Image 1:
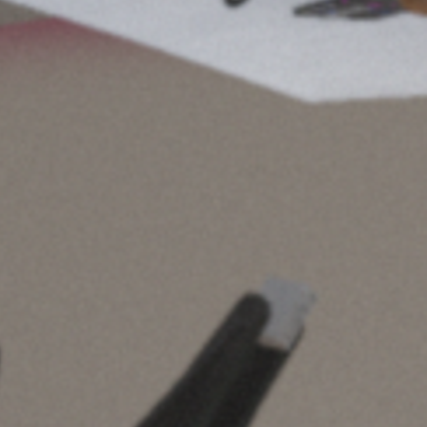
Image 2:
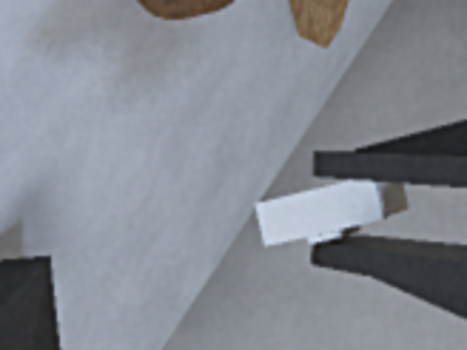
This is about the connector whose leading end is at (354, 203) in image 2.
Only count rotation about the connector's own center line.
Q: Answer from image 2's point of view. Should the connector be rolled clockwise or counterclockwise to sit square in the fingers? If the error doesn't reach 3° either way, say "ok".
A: Clockwise
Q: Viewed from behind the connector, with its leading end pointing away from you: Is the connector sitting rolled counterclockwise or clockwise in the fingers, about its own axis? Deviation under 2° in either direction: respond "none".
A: Counterclockwise
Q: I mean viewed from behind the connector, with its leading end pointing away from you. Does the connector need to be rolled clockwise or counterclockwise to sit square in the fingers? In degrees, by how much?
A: 15° clockwise
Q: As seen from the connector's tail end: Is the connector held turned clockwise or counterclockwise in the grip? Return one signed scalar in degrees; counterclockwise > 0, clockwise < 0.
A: 15
